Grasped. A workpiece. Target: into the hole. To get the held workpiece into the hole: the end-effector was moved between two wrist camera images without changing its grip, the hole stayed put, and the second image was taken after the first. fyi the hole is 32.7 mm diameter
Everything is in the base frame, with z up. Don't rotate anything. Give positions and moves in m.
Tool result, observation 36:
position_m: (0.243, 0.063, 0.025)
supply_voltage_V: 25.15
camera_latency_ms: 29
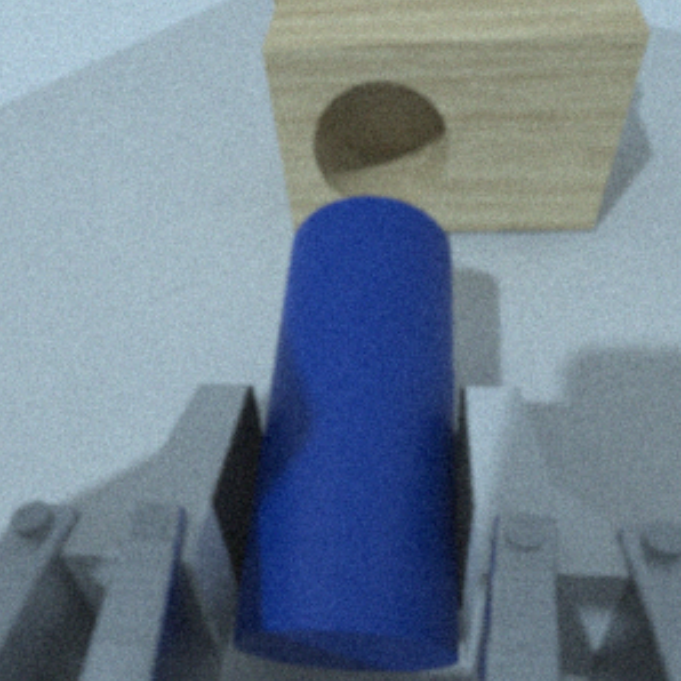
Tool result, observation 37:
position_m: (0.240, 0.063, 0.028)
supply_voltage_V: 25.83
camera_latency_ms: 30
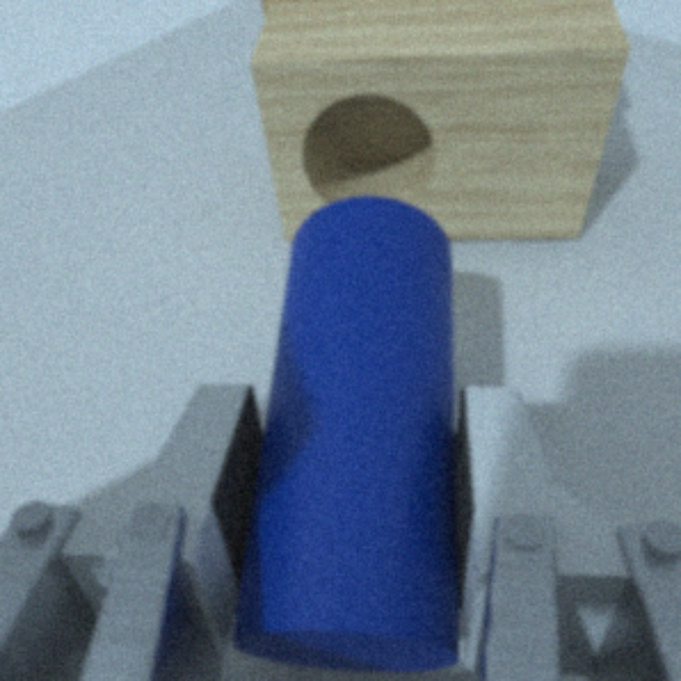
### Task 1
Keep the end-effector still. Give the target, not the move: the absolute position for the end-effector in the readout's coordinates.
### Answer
(0.240, 0.063, 0.028)
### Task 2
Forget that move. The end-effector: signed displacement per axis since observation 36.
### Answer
(-0.003, 0.000, 0.003)
